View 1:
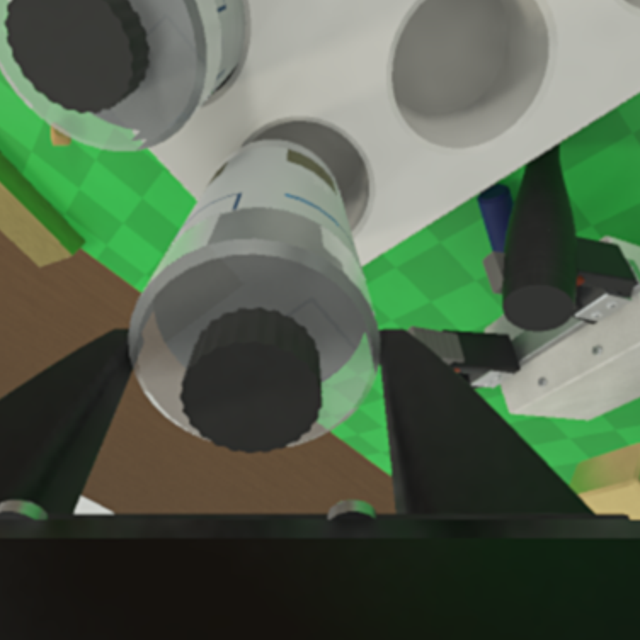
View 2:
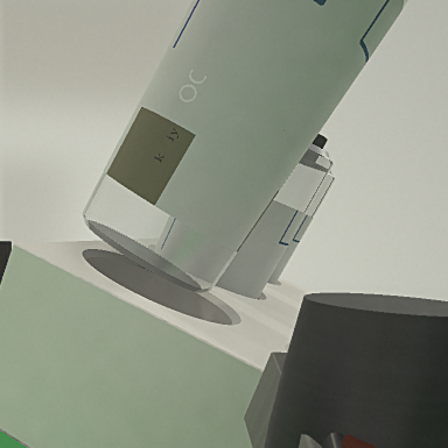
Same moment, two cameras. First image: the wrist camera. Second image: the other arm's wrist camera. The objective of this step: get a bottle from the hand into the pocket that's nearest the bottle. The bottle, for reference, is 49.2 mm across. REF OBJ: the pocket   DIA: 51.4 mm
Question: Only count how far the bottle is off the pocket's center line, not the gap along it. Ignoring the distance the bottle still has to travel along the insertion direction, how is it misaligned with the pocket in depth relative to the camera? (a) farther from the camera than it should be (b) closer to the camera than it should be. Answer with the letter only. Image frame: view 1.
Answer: a
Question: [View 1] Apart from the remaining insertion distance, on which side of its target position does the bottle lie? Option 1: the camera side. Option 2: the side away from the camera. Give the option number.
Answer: 2
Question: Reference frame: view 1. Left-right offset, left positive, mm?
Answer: 9 mm
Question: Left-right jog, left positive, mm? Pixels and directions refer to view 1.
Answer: -9 mm
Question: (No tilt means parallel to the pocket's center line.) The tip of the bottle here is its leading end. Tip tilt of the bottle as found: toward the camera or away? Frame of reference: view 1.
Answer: As found, the tip is tilted 7.3° away from the camera.
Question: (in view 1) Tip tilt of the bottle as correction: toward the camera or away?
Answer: As correction, the tip should be tilted 7.3° toward the camera.
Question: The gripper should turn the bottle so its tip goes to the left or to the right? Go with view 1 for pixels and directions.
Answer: So the tip goes to the right.
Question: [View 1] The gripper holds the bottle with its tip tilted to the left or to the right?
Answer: The tip is tilted to the left.
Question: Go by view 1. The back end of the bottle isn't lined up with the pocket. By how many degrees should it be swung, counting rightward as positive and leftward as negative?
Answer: -2.0°
